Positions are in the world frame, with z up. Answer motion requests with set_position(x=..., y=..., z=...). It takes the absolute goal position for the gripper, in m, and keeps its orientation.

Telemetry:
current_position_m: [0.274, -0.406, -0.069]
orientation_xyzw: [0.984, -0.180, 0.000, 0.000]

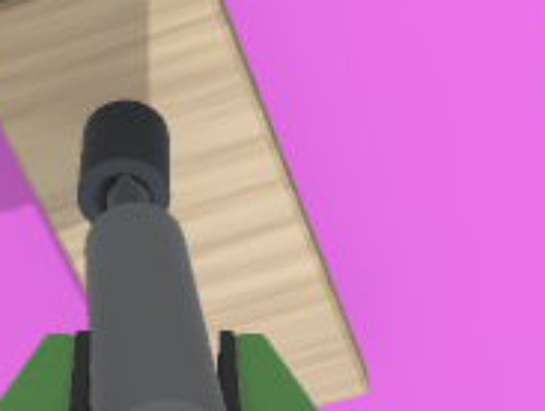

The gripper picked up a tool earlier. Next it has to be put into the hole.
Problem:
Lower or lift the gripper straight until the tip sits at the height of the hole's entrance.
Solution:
set_position(x=0.274, y=-0.406, z=-0.069)
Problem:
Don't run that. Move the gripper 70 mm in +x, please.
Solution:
set_position(x=0.344, y=-0.406, z=-0.069)
